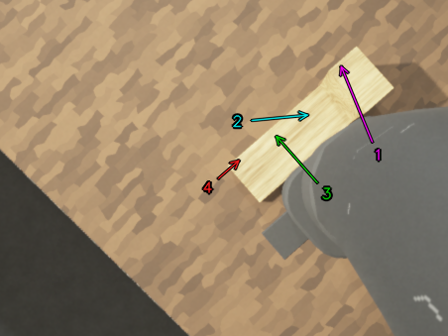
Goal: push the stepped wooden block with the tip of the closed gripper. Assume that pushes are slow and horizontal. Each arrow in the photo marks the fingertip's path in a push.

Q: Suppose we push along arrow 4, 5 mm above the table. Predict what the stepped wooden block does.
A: It slides along with almost no turn.
